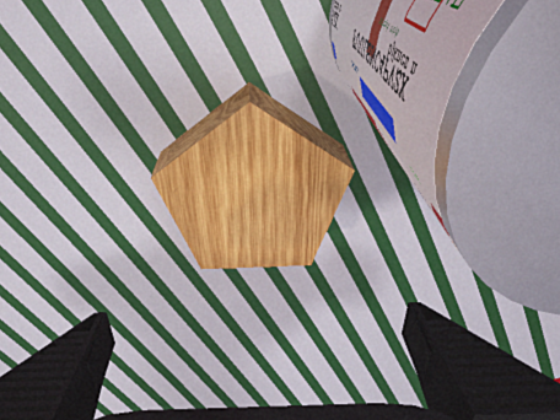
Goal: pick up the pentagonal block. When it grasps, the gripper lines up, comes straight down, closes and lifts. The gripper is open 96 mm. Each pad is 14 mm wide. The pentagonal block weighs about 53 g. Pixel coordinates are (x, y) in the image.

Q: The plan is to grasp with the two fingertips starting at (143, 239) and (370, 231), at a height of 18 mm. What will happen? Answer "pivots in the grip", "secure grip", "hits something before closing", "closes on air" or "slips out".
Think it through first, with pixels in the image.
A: Way in: clear.
The fingers overlap it by 6 mm from their tips.
Width at the pads: 59 mm
Once gripped, the pads press on it about 20° from head-on.
Weight: about 53 g
Center of mass: (253, 187), 20 mm horizontally from the middle of where it's gripped
The pads can hold that.
Answer: secure grip
